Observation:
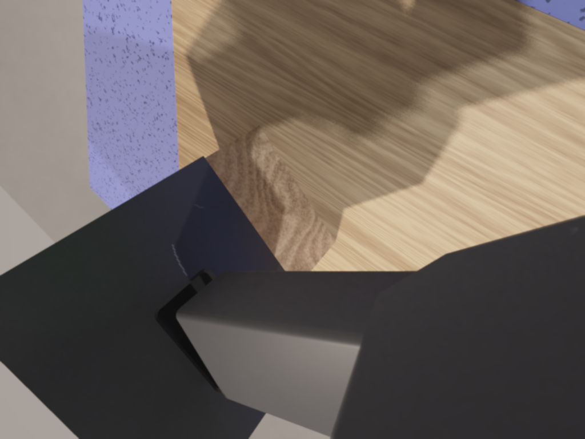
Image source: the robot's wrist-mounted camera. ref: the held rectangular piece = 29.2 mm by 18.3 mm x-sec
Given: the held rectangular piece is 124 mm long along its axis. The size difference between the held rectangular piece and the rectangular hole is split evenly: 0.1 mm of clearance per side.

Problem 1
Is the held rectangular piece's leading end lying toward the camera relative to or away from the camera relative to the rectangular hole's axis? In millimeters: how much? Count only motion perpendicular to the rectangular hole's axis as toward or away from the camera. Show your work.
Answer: Leading end at (226, 333), rectangular hole at (213, 328)
Gap along the axis ≈ 10.0 mm
Pushed straight in, it lands at (210, 332)
Its miss has a component of 2.6 px toward the camera
Scale that way ≈ 3.18 px/mm
Offset = 2.6 / 3.18 = 0.8 mm
=> Toward, 0.8 mm

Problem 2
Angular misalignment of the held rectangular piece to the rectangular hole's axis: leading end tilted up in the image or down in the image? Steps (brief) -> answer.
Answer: Leading end at (226, 333)
30 mm back along its center line: (316, 350)
If it were straight, that would be at (296, 338)
The difference has a component of 10.3 px down in the image
At about 5.16 px/mm, that's 10.3 / 5.16 = 2.0 mm
Its rear end leans asin(2.0 / 30) = 4° that way, so its leading end points up in the image
=> Up

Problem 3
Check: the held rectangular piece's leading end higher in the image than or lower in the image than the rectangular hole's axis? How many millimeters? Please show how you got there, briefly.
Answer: Leading end at (226, 333), rectangular hole at (213, 328)
Gap along the axis ≈ 10.0 mm
Pushed straight in, it lands at (210, 332)
Its miss has a component of 3.6 px down in the image
Scale that way ≈ 3.65 px/mm
Offset = 3.6 / 3.65 = 1.0 mm
=> Lower, 1.0 mm

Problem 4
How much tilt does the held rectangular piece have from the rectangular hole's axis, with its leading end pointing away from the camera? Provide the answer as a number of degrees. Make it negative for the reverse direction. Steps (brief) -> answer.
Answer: If it were straight, the held rectangular piece would be seen about 28° from end-on
It's seen about 40° from end-on
Its rear end leans 40 - 28 = 12° away from the camera, so its leading end points toward the camera
=> -12

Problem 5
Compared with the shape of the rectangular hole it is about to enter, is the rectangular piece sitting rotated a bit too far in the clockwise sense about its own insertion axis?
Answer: Yes

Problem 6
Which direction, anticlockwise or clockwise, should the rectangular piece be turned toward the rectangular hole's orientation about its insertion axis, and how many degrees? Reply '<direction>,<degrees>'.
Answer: anticlockwise,4

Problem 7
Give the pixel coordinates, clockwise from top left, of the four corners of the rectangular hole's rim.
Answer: (155, 313), (206, 269), (261, 341), (221, 391)

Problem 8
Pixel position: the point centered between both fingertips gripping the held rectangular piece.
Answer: (471, 373)

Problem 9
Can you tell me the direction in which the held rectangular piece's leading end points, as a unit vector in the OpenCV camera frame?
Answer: [-0.76, 0.10, 0.64]

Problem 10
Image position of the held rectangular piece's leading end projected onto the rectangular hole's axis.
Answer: (229, 329)
